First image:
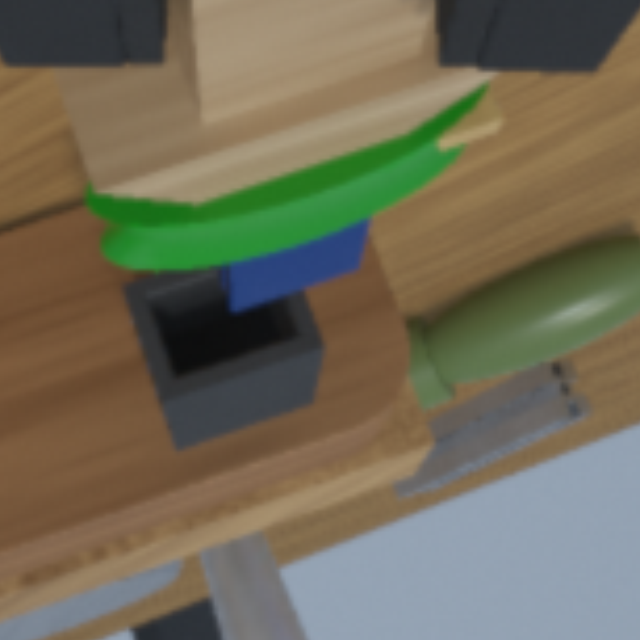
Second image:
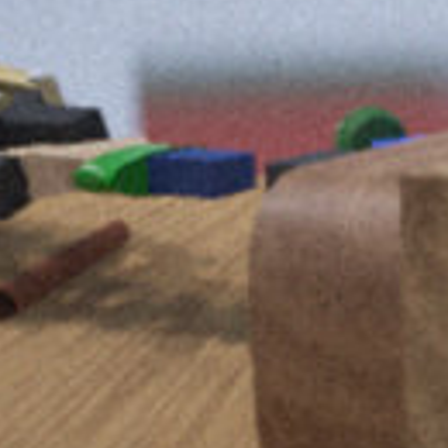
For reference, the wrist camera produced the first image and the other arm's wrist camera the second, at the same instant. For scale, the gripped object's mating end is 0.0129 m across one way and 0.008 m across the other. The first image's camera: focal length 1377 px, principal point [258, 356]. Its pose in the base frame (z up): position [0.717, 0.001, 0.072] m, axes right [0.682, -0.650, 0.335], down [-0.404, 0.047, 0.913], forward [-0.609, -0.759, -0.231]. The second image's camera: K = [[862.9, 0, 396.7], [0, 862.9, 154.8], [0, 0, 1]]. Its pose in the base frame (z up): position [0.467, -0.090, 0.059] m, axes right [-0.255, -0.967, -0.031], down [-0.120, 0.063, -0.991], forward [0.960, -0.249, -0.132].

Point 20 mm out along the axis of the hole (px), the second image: [214, 187]
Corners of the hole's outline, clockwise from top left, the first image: [147, 297], [269, 255], [299, 333], [174, 376]
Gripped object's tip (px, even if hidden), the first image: [281, 255]
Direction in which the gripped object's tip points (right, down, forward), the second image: [0.87, 0.04, -0.49]
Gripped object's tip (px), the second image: [237, 175]
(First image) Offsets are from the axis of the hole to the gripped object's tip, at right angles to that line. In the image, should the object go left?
Yes
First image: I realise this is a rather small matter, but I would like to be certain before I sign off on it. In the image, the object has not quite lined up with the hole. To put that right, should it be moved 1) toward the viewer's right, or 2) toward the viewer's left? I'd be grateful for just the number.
2
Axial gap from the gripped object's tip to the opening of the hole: 19.2 mm
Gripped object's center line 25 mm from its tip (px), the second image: [146, 169]
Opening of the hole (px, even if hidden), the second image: [298, 193]
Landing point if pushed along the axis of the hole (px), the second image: [315, 180]
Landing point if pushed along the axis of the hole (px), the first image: [277, 311]
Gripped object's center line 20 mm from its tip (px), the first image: [287, 178]
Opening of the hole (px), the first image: [222, 315]
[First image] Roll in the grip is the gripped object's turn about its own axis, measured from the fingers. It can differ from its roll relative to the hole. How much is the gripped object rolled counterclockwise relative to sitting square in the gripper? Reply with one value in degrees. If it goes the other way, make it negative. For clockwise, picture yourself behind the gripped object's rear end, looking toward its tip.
20
